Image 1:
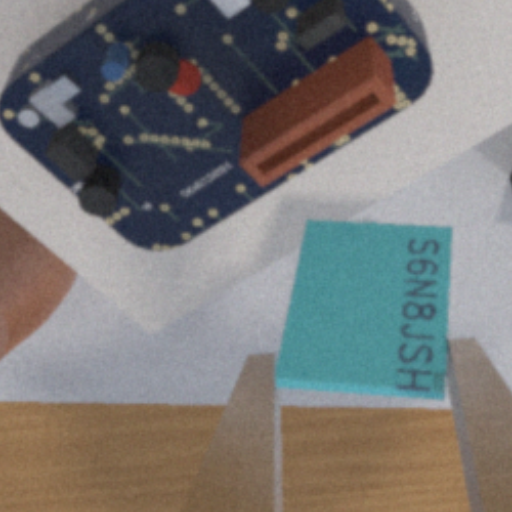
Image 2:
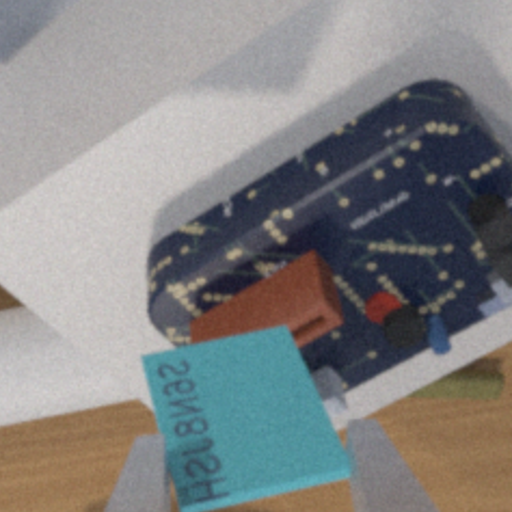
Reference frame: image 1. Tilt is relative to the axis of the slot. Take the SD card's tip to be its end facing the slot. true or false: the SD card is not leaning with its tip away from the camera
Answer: true
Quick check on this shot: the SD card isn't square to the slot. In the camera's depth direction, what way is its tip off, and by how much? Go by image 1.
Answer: Toward the camera, 5°
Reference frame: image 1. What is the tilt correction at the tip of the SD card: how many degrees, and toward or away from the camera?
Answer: 5° away from the camera
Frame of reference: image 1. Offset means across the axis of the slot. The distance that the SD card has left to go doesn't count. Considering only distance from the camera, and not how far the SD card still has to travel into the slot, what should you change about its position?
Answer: Move it closer to the camera
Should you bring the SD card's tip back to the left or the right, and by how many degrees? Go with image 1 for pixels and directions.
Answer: The left, 10°
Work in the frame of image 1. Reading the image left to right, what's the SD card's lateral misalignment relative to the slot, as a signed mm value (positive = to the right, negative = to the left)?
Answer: +9.0 mm
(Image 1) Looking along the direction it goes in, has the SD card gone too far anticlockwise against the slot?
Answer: No
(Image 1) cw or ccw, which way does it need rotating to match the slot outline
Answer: ccw
